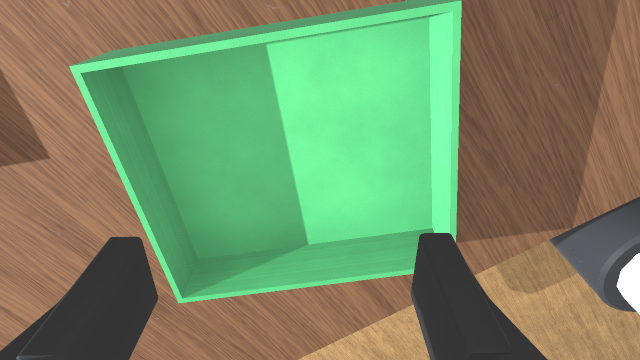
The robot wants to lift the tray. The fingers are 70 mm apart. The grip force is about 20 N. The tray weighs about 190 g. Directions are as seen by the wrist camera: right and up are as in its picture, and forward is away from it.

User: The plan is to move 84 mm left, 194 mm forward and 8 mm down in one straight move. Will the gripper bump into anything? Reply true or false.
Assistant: true
